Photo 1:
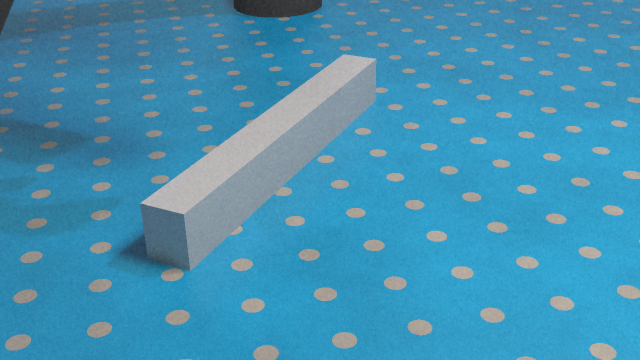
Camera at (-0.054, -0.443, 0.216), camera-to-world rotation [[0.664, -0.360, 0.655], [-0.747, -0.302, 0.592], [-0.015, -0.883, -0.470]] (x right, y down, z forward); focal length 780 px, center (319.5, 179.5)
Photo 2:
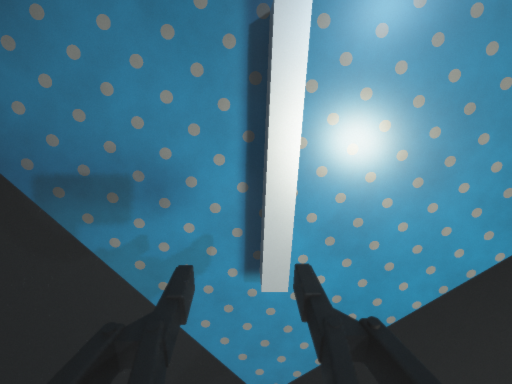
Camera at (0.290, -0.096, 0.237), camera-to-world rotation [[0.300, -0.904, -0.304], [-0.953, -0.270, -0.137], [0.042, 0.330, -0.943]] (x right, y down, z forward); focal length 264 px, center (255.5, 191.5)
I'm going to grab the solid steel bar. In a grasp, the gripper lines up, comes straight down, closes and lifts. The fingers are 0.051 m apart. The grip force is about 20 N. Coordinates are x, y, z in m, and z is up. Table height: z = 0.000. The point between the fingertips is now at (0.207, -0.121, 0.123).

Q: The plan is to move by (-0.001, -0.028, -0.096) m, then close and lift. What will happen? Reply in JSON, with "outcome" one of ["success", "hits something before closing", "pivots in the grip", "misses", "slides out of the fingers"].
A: {"outcome": "pivots in the grip"}
